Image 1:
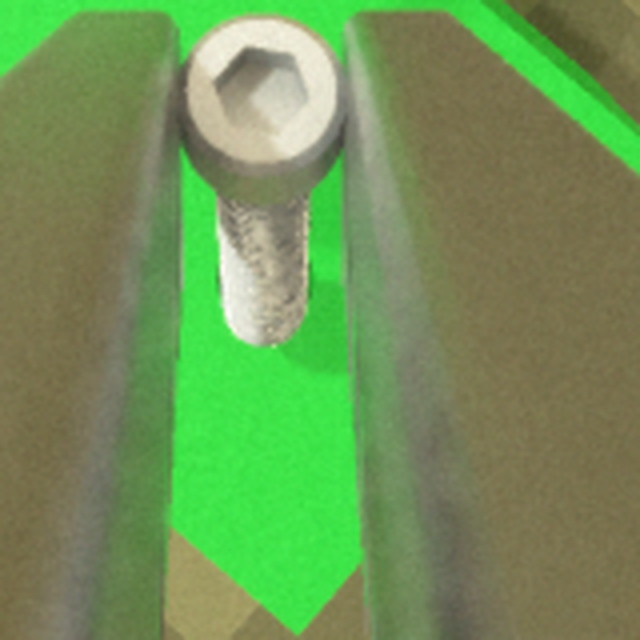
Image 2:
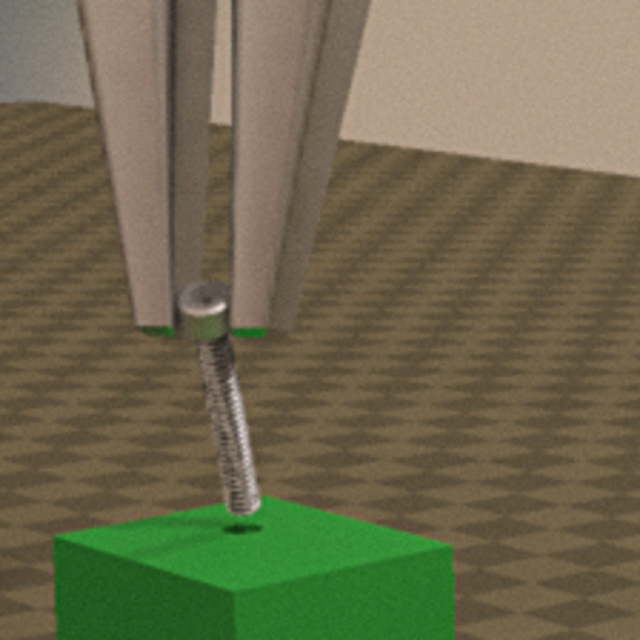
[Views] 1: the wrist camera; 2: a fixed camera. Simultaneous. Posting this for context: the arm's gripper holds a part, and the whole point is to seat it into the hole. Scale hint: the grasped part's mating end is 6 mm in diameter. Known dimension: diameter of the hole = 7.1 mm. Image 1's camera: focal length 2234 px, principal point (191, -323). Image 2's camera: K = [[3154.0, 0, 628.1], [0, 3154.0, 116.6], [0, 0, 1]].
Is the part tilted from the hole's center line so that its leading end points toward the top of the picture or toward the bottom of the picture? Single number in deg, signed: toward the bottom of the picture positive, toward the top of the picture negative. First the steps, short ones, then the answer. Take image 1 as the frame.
Leading end at (264, 307)
30 mm back along its center line: (262, 177)
If it were straight, that would be at (265, 441)
The difference has a component of 247.5 px toward the top of the picture
At about 17.03 px/mm, that's 247.5 / 17.03 = 14.5 mm
Its rear end leans asin(14.5 / 30) = 29° that way, so its leading end points toward the bottom of the picture
Answer: 29
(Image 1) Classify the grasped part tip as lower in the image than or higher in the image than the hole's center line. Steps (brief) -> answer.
Leading end at (264, 307), hole at (265, 279)
Gap along the axis ≈ 3.8 mm
Pushed straight in, it lands at (264, 293)
Its miss has a component of 13.8 px toward the bottom of the picture
Scale that way ≈ 13.72 px/mm
Offset = 13.8 / 13.72 = 1.0 mm
Answer: lower
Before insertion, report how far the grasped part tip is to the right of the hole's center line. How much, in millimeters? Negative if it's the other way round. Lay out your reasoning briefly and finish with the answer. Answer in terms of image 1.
Leading end at (264, 307), hole at (265, 279)
Gap along the axis ≈ 3.8 mm
Pushed straight in, it lands at (264, 293)
Its miss has a component of 0.8 px to the left
Scale that way ≈ 13.66 px/mm
Offset = 0.8 / 13.66 = 0.1 mm
Answer: -0.1
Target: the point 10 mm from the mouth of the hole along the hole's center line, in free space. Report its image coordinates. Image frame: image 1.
(265, 316)
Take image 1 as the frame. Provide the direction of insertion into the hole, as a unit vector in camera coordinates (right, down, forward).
[0.03, 0.02, 1.00]
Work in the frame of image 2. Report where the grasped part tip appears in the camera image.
(243, 505)
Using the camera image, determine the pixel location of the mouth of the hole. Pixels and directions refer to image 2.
(242, 528)
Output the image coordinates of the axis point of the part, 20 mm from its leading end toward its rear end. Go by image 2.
(227, 415)
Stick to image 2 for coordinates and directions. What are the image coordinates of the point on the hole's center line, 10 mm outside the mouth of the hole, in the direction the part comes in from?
(240, 470)
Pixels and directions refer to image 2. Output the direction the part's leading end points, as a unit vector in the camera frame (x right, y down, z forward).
[0.07, 0.82, 0.57]
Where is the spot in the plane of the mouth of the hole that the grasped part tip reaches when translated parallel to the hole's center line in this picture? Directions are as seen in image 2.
(244, 527)
